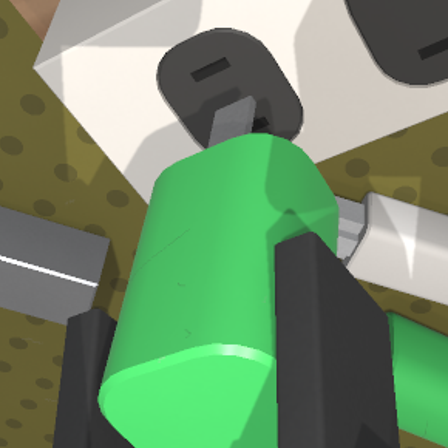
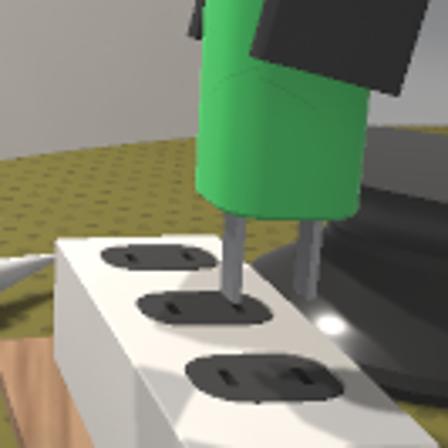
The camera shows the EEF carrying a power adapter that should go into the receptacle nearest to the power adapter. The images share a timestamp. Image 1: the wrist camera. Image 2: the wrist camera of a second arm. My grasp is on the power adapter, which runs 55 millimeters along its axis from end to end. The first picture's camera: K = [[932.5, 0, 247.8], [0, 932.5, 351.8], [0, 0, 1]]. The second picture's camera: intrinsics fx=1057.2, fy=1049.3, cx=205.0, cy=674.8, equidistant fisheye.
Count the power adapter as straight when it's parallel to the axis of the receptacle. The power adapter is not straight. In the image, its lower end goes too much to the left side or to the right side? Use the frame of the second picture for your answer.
right
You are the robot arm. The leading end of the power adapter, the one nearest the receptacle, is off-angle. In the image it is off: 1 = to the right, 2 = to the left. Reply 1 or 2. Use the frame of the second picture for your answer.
1
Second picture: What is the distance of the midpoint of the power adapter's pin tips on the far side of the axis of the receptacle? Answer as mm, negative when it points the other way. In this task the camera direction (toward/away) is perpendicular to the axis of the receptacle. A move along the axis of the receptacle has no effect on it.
+5.6
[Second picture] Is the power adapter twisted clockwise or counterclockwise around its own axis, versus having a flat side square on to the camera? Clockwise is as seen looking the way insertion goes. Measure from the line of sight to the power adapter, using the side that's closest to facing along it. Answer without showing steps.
Counterclockwise
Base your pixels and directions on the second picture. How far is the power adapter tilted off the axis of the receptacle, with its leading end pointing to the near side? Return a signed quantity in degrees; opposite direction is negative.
-1
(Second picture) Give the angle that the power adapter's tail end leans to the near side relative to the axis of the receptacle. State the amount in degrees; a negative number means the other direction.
+1
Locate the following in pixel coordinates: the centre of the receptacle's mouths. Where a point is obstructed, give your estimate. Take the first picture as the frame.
(230, 99)
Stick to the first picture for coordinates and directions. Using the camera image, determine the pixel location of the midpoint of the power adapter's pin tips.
(256, 136)
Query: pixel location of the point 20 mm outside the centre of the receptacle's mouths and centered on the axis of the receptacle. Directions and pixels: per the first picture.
(217, 178)
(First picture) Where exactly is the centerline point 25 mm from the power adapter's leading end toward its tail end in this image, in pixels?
(239, 245)
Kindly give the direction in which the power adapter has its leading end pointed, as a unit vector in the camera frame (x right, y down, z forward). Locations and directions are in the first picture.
[0.10, -0.75, 0.65]
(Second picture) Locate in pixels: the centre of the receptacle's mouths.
(265, 376)
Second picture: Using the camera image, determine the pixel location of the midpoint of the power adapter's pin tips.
(267, 297)
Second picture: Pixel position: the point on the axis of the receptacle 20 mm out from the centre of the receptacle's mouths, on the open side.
(278, 260)
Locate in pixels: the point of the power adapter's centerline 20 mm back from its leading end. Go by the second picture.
(276, 179)
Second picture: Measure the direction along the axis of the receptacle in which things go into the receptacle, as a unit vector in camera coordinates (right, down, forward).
[-0.08, 0.77, 0.63]
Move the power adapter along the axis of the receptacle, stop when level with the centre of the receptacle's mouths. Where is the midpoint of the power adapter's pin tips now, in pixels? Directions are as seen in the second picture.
(259, 363)
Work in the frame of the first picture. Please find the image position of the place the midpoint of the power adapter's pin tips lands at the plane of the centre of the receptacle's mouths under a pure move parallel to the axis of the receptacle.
(262, 91)
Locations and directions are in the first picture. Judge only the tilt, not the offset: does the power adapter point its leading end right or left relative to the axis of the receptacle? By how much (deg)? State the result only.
1° right
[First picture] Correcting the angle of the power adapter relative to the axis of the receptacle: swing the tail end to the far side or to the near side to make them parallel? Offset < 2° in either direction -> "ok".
ok
